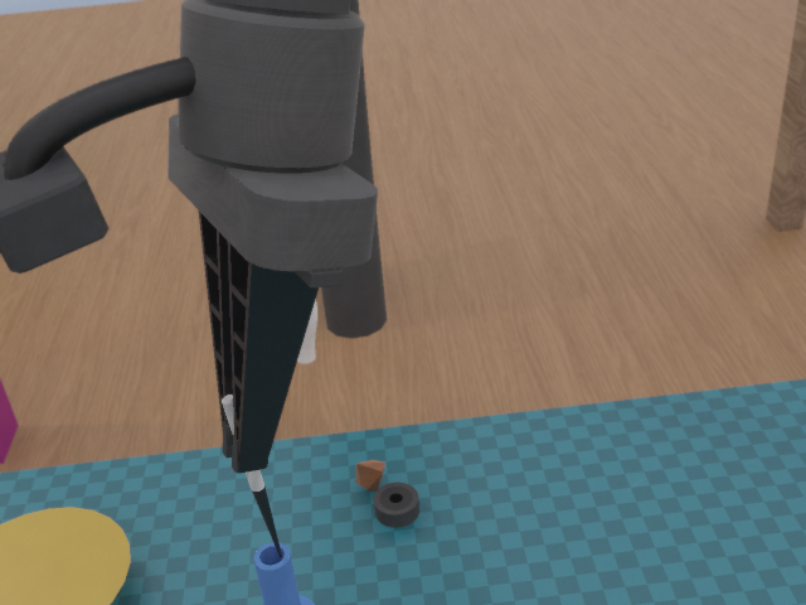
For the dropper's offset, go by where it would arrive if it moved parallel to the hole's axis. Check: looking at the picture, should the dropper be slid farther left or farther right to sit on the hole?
Farther left

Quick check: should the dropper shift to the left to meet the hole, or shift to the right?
It should shift to the left.

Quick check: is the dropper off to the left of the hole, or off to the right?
It's off to the right.

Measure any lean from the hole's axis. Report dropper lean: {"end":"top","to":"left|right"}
{"end":"top","to":"left"}

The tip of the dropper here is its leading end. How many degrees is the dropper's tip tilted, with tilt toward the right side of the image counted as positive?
5°

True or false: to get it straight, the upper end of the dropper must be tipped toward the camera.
True

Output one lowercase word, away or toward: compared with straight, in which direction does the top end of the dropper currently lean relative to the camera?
away

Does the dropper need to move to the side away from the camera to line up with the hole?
Yes

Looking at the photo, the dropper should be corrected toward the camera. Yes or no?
No
